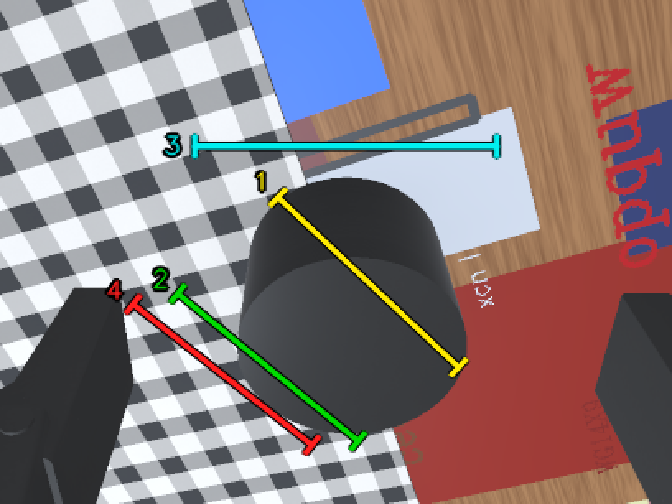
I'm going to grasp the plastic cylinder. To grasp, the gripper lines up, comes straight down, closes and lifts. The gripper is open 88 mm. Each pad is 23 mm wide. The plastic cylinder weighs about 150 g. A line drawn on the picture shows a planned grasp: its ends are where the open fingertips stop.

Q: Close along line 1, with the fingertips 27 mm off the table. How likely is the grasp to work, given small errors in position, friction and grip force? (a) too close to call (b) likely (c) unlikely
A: b
